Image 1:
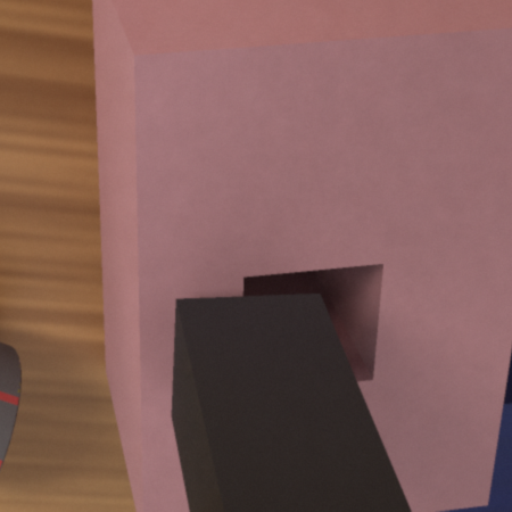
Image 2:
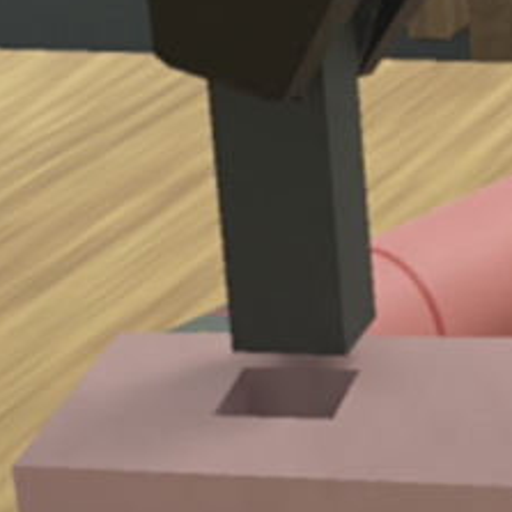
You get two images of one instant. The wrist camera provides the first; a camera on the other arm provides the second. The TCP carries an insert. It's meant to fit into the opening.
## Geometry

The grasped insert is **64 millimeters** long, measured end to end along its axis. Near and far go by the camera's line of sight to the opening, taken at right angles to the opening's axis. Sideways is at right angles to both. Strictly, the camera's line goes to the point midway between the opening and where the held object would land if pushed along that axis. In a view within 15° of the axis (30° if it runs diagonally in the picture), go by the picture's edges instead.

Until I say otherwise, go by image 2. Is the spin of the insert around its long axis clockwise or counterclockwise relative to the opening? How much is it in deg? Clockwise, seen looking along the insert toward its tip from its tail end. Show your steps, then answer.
Across its tip, its midline runs from [249, 332] to [361, 336]
Matched to the opening, that would run from [248, 333] to [362, 335]
So it's rolled about 2° clockwise
Answer: 2° clockwise

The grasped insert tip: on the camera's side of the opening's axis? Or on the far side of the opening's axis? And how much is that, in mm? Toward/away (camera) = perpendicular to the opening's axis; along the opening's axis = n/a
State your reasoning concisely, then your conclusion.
Image 2: tip at [304, 334], opening at [287, 392]
Image 1: tip at [244, 356], opening at [310, 330]
Let g be the gap along the axis, d the offset away from image 2's camera, and s the offset to the right in image 2
s ≈ 2.4 mm
In image 2 it looks 5.7 mm out along the axis: 0.92 g + 0.4 d = 5.7
In image 1 it looks -5.9 mm across the axis (right is positive): -0.99 d + 0.13 s = -5.9
Solving: g = 3.5 mm, d = 6.3 mm
Answer: 6.3 mm to the far side

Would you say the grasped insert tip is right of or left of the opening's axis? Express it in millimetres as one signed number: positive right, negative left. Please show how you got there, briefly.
Tip at [304, 334], opening at [287, 392]
Gap along the axis ≈ 3.5 mm
Pushed straight in, it lands at [308, 366]
Its miss has a component of 23.6 px right
Scale that way ≈ 9.93 px/mm
Offset = 23.6 / 9.93 = 2.4 mm
Answer: 2.4

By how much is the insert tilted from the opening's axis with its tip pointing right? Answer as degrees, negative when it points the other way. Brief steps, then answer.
Tip at [304, 334]
20 mm back along its center line: [288, 146]
If it were straight, that would be at [286, 149]
The difference has a component of 3.3 px right
At about 10.1 px/mm, that's 3.3 / 10.1 = 0.3 mm
Its tail end leans asin(0.3 / 20) = 1° that way, so its tip points left
Answer: -1

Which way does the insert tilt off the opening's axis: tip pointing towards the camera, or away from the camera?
towards

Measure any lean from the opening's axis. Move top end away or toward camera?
toward

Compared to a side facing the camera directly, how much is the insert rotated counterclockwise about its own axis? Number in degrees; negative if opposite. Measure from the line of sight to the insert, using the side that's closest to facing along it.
-18
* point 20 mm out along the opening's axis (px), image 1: [384, 483]
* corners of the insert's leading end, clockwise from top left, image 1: [175, 298], [320, 293], [308, 410], [171, 416]
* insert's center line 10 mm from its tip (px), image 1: [266, 431]
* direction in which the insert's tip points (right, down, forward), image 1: [-0.09, -0.47, 0.88]
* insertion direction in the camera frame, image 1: [-0.15, -0.47, 0.87]
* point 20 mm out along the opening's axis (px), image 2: [267, 205]
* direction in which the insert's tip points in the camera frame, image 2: [0.12, 0.96, 0.25]
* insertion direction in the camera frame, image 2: [0.14, 0.94, 0.30]
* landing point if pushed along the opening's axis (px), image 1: [234, 332]

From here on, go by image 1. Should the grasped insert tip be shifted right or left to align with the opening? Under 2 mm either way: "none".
right
